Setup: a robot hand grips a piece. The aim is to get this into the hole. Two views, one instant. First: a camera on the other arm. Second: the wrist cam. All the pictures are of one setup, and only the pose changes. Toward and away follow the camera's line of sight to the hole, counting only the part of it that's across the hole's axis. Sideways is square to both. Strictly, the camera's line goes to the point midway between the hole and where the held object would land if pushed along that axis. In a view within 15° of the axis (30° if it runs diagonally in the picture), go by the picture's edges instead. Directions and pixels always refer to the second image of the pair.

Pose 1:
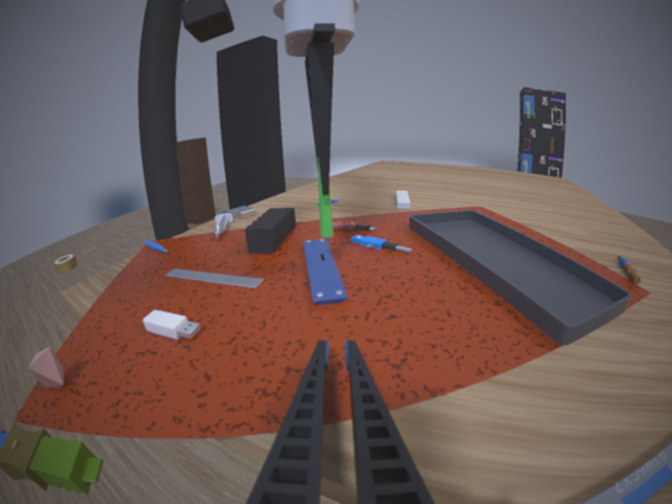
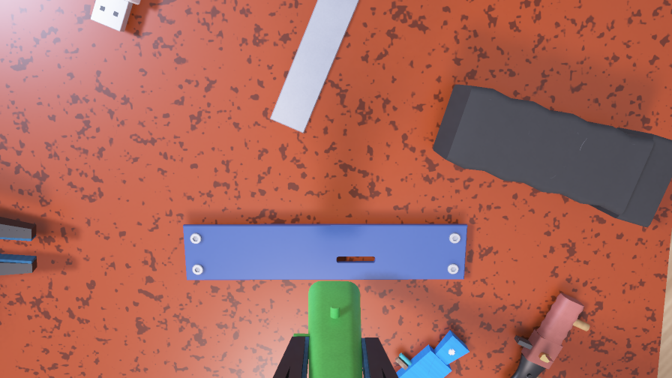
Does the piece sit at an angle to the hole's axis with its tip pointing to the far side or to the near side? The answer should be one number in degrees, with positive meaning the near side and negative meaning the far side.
0
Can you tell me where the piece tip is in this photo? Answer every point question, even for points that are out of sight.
[334, 287]

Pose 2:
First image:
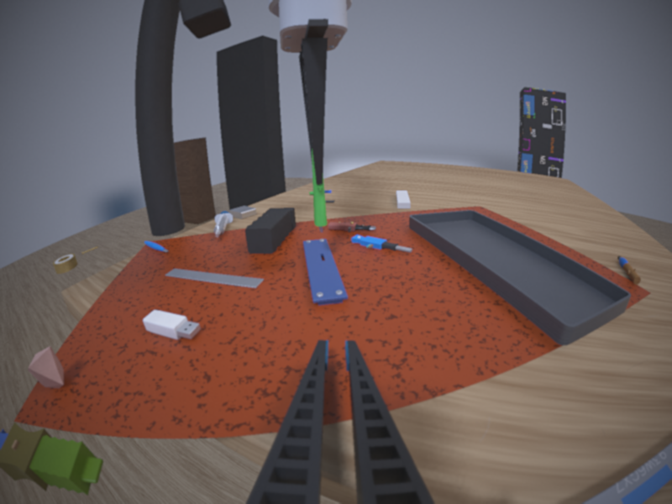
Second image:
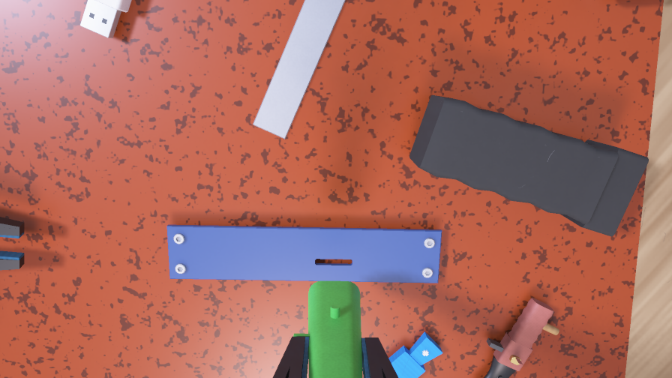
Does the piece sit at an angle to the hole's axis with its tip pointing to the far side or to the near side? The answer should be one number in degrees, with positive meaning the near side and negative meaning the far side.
0
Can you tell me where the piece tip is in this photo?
[334, 287]

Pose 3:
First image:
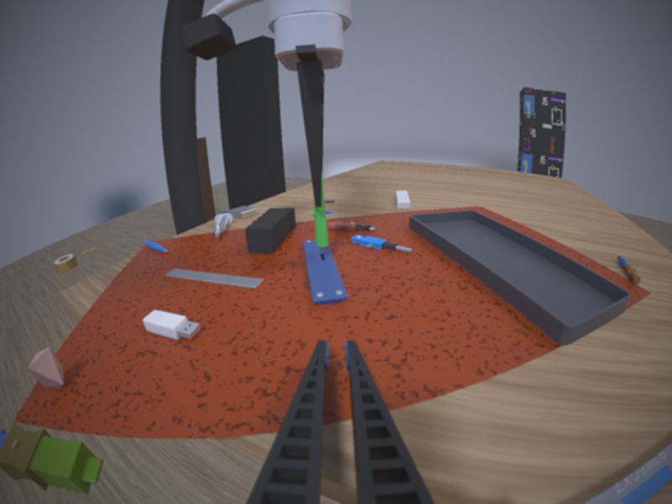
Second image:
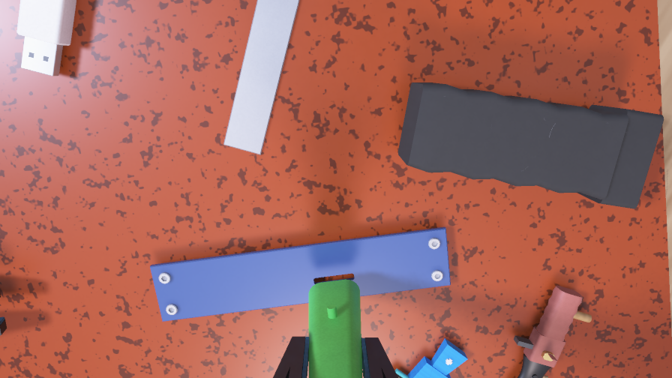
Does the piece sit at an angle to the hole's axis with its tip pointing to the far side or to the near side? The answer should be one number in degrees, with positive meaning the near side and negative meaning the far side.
0
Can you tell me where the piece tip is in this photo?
[334, 287]

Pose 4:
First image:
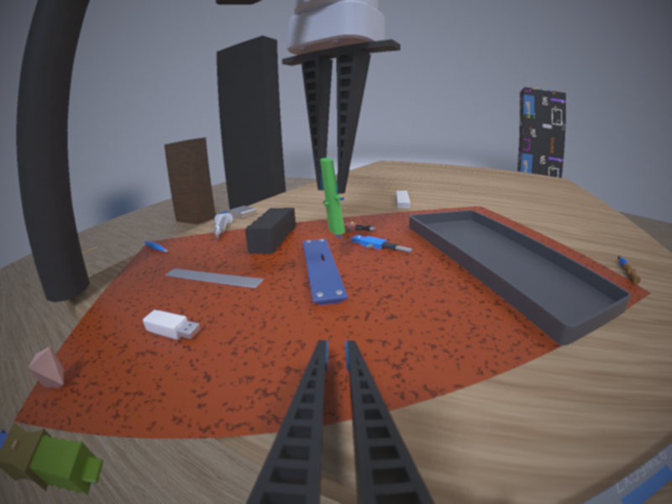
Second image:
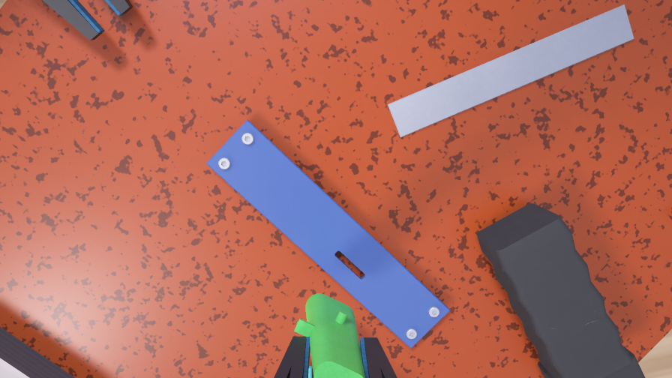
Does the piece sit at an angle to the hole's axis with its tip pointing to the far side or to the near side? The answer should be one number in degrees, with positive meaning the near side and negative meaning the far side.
-9
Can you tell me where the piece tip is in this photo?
[329, 308]

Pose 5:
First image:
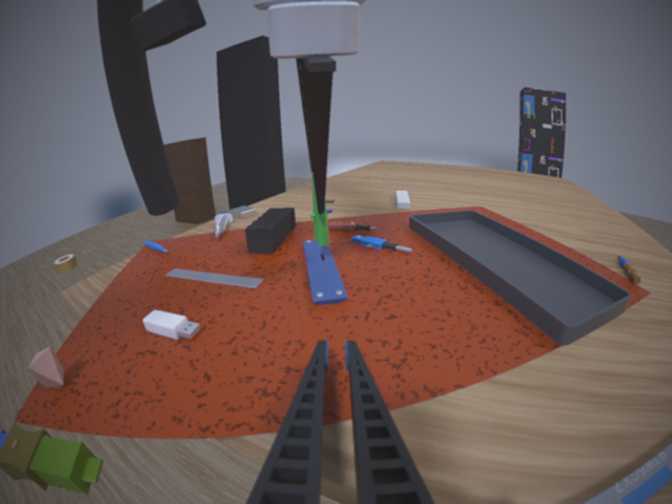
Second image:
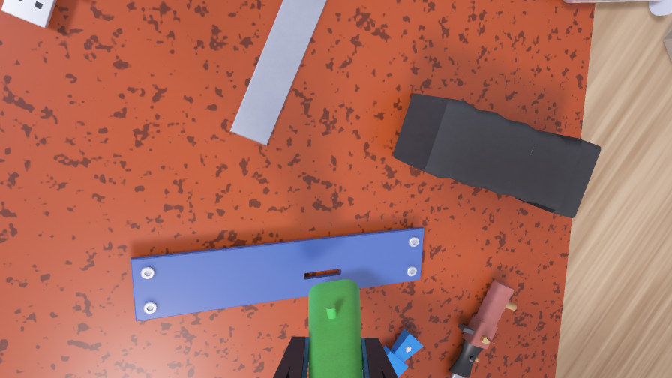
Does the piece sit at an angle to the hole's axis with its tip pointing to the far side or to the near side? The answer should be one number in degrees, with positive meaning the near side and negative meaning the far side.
-14
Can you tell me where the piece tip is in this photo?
[334, 287]
